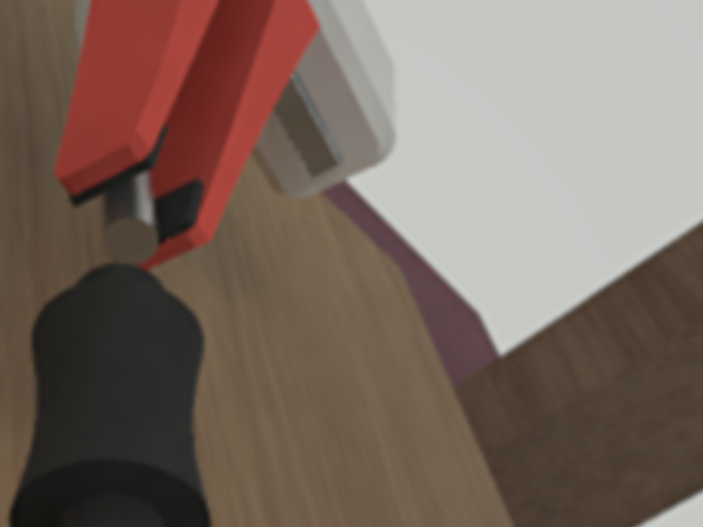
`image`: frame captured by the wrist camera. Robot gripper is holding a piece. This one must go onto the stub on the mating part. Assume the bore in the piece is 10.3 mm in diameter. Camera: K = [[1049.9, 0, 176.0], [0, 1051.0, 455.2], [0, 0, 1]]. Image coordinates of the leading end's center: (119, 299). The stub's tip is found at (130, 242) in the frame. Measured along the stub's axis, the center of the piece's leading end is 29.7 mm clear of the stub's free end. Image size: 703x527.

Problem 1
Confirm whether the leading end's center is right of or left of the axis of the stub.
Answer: Left
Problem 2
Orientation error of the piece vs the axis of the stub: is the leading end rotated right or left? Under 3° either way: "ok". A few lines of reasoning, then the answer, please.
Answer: Leading end at (119, 299)
30 mm back along its center line: (113, 452)
If it were straight, that would be at (129, 441)
The difference has a component of 17.0 px left
At about 7.91 px/mm, that's 17.0 / 7.91 = 2.1 mm
Its tail end leans asin(2.1 / 30) = 4° that way, so its leading end points right
Final answer: Right
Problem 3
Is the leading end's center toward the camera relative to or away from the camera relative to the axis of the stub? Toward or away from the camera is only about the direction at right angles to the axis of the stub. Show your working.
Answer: Leading end at (119, 299), stub at (130, 242)
Gap along the axis ≈ 29.7 mm
Pushed straight on, it lands at (112, 193)
Its miss has a component of 49.8 px toward the camera
Scale that way ≈ 5.14 px/mm
Offset = 49.8 / 5.14 = 9.7 mm
Final answer: Toward
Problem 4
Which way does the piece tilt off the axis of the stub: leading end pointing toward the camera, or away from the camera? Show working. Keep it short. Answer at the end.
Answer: If it were straight, the piece would be seen about 36° from end-on
It's seen about 40° from end-on
Its tail end leans 40 - 36 = 4° away from the camera, so its leading end points toward the camera
Final answer: Toward
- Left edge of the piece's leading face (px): (72, 300)
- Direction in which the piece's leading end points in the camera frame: [-0.01, -0.75, 0.66]
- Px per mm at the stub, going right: 5.8
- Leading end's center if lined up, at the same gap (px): (139, 350)
